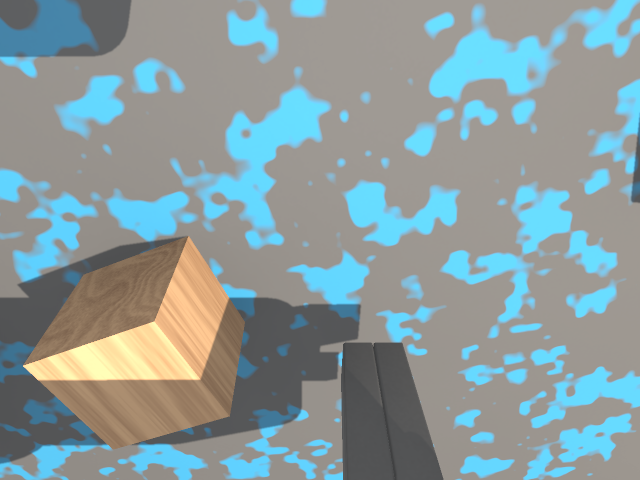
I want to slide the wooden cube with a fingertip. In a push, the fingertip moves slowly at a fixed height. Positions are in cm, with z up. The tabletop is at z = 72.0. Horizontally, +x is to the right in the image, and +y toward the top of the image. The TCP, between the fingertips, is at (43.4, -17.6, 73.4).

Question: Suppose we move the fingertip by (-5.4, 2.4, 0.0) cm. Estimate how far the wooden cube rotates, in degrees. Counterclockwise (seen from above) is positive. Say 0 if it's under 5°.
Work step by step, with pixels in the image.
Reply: The push goes from (371, 361) to (96, 278).
In the image, it goes mostly left.
The center of mass is at (151, 340).
The push's line passes above the center of mass.
Pushing left, above the center of mass, turns it counterclockwise.
Answer: 38

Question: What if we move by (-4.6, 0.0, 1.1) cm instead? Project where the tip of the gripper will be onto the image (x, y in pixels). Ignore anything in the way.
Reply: (149, 407)

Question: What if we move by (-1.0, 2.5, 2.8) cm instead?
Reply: (331, 389)

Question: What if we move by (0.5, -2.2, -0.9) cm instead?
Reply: (380, 394)
